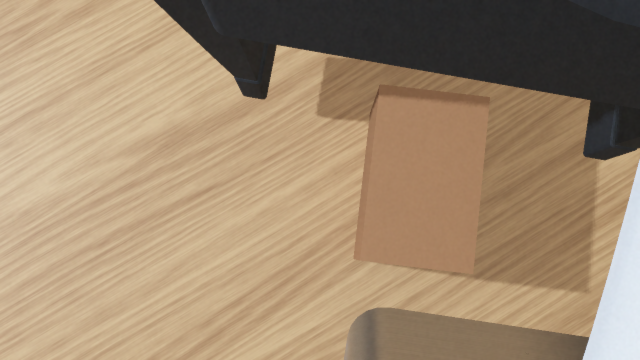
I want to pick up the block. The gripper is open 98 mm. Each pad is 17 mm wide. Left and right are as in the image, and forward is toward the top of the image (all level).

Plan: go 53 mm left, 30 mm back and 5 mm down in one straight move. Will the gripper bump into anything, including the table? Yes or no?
Yes
